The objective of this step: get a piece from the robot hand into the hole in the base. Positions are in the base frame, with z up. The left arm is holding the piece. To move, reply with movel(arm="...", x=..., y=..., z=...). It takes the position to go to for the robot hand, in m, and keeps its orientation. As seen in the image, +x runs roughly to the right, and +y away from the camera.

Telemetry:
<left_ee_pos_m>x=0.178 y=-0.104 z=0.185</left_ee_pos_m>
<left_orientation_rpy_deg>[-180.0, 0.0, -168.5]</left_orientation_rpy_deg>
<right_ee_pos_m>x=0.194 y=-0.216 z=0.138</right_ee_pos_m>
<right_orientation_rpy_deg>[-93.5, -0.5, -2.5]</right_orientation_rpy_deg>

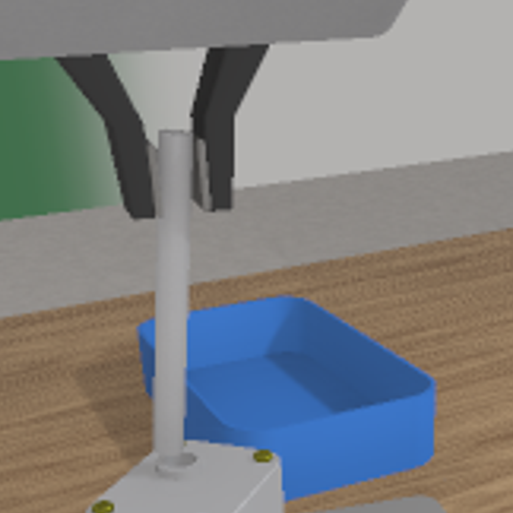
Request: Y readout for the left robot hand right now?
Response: -0.104
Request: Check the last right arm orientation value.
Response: [-93.5, -0.5, -2.5]
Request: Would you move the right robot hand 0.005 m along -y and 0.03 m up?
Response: movel(arm="right", x=0.194, y=-0.221, z=0.168)
